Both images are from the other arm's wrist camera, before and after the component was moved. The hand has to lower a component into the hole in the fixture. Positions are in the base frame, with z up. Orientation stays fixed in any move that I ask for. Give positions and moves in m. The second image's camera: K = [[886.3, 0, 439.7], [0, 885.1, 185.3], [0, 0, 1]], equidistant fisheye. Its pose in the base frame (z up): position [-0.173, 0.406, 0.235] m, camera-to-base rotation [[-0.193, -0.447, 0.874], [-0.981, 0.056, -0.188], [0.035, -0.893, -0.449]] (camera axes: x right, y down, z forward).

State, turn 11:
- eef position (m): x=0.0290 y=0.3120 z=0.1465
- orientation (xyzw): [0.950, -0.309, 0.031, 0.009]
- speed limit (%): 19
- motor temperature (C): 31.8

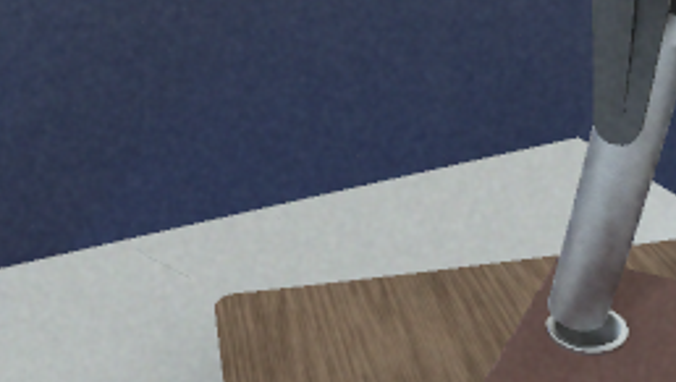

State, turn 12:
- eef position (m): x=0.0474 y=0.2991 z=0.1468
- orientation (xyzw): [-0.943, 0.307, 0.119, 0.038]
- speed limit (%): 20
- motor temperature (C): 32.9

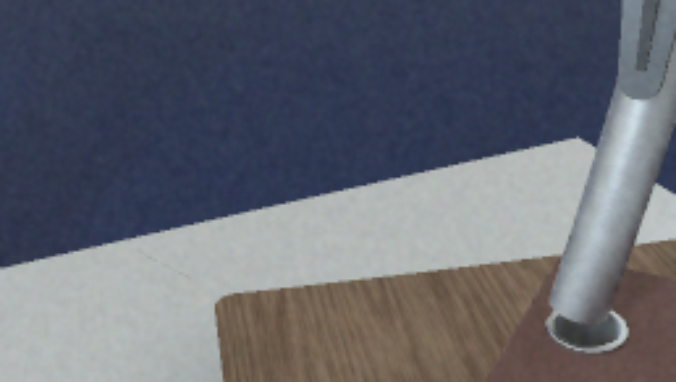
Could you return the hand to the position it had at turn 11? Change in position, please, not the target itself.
x=-0.0184 y=0.0129 z=-0.0003
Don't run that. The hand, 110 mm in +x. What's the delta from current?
x=0.1100 y=0.0000 z=0.0000
